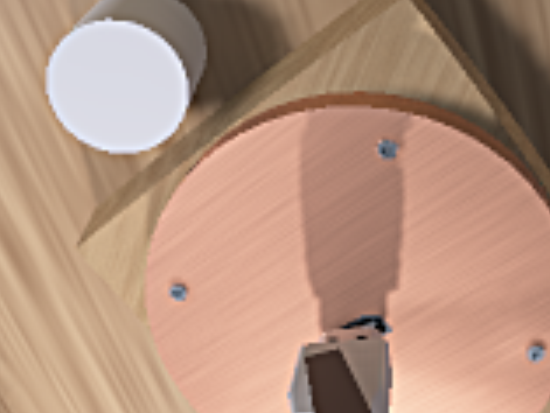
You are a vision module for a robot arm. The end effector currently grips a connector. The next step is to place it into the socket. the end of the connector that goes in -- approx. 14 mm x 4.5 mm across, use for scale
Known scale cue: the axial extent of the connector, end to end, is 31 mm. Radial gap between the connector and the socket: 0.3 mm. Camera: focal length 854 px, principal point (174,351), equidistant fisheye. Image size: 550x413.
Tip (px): (350,336)
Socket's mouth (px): (353,336)
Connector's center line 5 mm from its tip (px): (348,349)
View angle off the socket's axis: 33°
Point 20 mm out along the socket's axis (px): (344,391)
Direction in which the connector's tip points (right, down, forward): [0.26, -0.55, 0.79]
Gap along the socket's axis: 1.6 mm
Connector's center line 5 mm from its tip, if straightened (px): (348,349)
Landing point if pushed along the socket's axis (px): (351,332)
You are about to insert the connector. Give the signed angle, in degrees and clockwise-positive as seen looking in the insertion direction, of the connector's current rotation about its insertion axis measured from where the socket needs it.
+27°
